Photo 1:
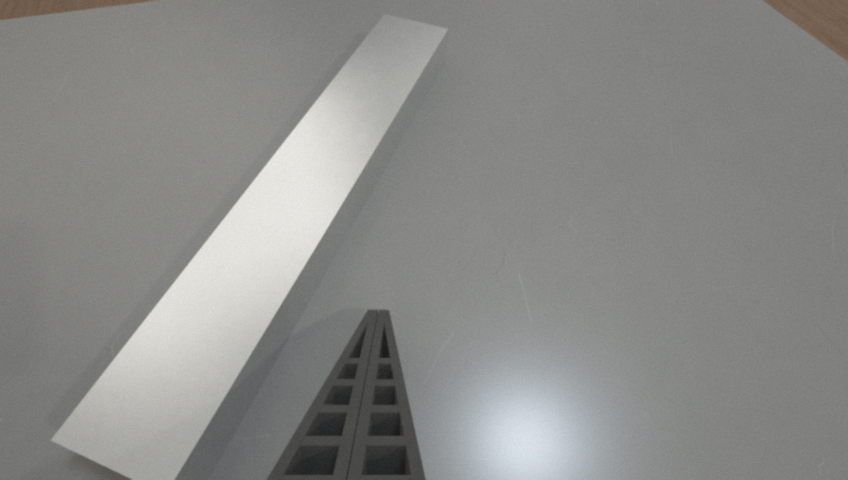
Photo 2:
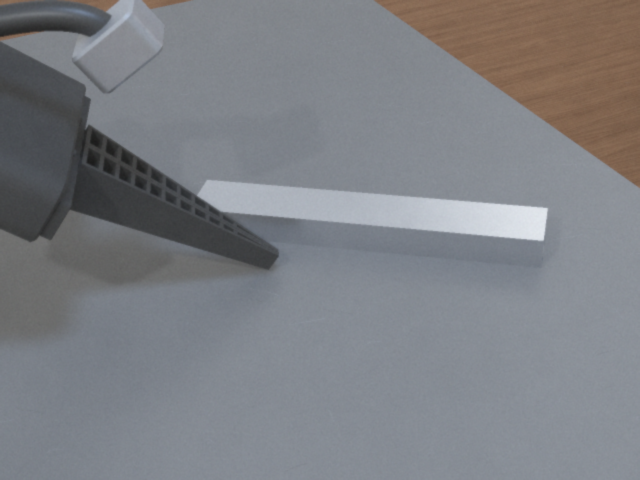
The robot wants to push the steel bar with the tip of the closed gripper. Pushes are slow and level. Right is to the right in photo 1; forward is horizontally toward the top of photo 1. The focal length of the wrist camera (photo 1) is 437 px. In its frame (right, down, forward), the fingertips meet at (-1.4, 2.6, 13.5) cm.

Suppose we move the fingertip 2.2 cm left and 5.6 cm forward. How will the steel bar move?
It slides along with almost no turn.
